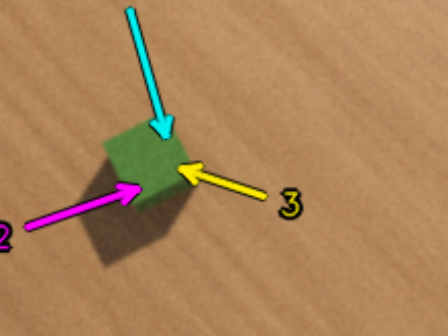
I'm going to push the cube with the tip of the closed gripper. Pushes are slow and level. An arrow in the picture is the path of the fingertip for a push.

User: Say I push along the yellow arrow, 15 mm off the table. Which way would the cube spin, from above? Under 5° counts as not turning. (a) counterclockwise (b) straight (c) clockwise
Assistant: b
